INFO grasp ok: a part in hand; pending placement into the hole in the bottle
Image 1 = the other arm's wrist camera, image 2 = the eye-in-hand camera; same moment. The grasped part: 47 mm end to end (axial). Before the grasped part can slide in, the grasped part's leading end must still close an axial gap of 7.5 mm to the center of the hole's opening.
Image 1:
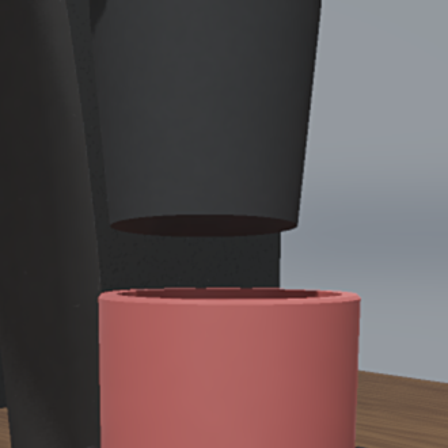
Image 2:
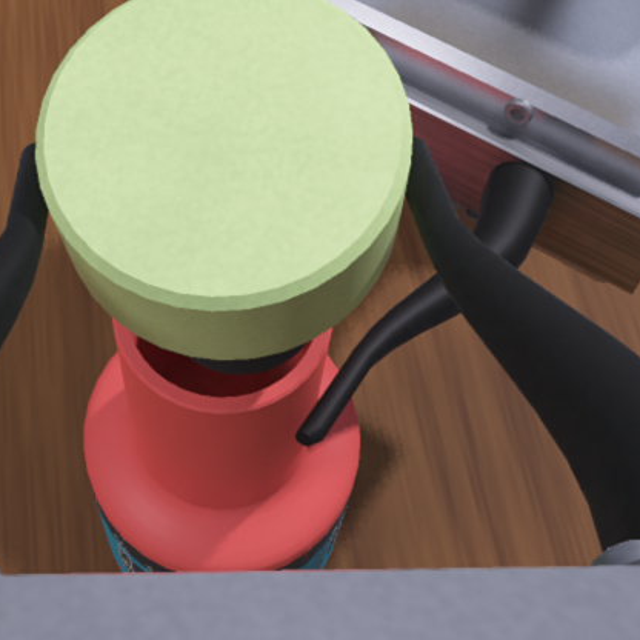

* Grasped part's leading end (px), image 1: (203, 226)
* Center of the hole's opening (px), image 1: (228, 293)
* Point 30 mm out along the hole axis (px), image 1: (232, 12)
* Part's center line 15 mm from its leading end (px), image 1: (204, 89)
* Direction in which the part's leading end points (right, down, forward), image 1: [0.00, 0.99, 0.12]
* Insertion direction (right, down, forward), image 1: [0.00, 0.97, 0.23]
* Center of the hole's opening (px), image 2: (222, 305)
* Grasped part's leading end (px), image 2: (240, 293)
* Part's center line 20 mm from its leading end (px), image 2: (233, 234)
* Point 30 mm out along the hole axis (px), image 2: (223, 196)
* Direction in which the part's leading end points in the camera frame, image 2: [0.10, 0.45, 0.89]
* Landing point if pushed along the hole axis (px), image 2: (239, 317)
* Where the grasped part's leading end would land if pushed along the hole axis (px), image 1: (203, 293)

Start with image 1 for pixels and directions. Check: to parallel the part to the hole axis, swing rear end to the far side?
No

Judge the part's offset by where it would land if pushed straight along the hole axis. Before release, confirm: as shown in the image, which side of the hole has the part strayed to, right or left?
Left

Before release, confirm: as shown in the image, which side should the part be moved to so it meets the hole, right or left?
Right
